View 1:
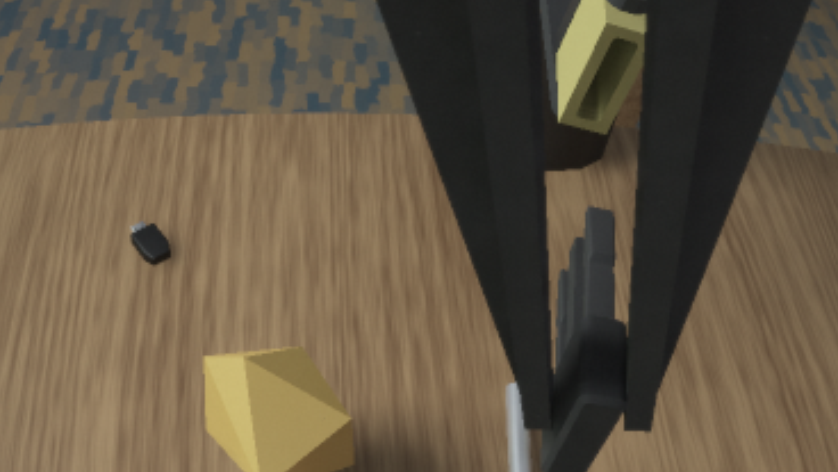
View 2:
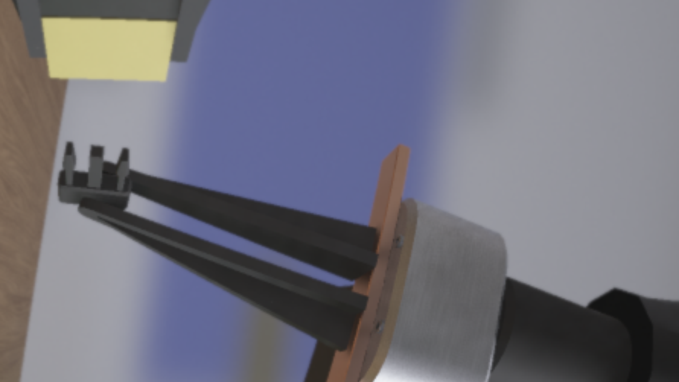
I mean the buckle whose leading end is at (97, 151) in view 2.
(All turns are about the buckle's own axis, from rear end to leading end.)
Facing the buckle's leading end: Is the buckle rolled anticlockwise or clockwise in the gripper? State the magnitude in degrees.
anticlockwise, 16°
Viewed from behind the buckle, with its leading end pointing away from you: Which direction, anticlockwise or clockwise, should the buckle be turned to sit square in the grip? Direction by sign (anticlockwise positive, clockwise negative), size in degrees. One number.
16
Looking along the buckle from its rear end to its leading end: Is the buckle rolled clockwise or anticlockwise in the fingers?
clockwise
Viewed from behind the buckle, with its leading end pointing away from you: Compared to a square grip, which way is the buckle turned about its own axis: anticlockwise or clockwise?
clockwise
